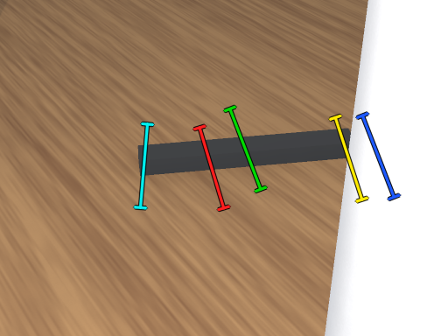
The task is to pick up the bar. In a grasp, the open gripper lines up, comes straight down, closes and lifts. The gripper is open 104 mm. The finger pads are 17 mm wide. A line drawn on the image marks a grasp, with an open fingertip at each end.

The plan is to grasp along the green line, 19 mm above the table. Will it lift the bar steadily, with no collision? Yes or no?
No
